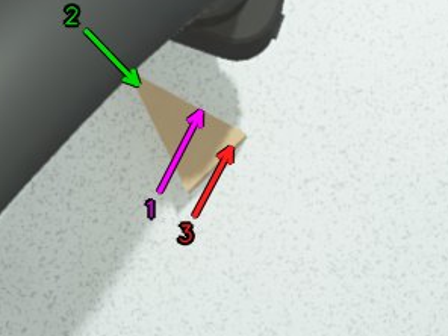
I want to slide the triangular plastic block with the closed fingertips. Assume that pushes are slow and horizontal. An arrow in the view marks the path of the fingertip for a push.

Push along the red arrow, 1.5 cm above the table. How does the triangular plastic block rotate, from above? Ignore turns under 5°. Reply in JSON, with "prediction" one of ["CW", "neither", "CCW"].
{"prediction": "CCW"}
